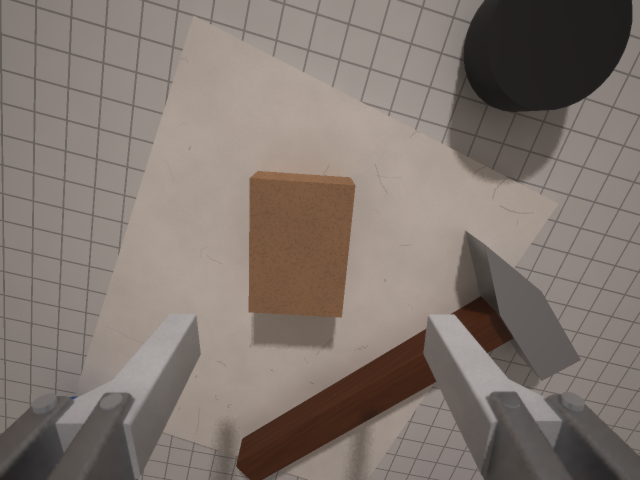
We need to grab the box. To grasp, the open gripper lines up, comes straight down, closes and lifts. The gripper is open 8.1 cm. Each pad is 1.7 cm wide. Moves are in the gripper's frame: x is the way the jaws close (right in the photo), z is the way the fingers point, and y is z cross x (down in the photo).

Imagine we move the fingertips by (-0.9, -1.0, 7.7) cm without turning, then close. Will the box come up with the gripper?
Yes

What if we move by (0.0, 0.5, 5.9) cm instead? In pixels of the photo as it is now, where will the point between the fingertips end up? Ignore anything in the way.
(312, 278)

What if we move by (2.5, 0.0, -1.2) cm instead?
(390, 355)
